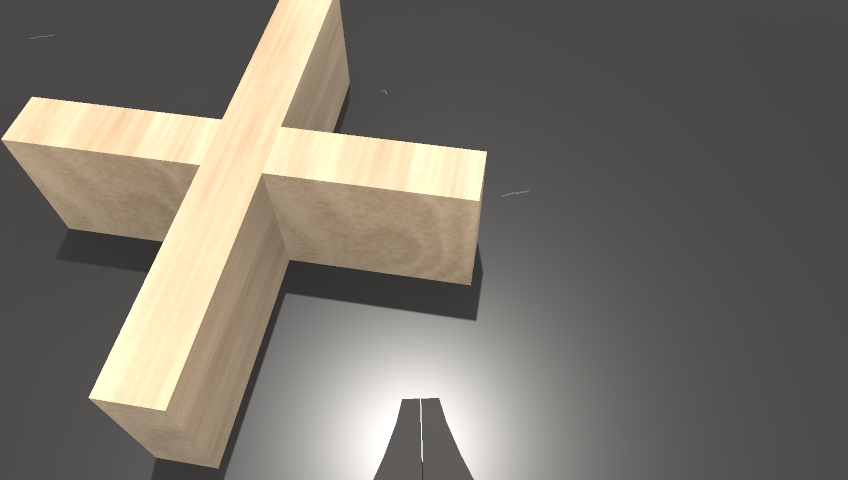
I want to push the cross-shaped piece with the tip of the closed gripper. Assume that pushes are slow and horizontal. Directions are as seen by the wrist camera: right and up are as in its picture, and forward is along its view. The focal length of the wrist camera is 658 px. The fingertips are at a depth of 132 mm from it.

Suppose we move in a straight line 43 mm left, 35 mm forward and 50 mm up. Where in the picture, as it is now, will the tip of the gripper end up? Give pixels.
(253, 189)

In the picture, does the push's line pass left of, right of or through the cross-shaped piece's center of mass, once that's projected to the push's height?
Through it

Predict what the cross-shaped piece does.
It slides along with almost no turn.

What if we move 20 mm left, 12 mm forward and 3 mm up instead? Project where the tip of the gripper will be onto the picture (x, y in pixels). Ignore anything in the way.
(329, 396)

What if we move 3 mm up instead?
(421, 407)
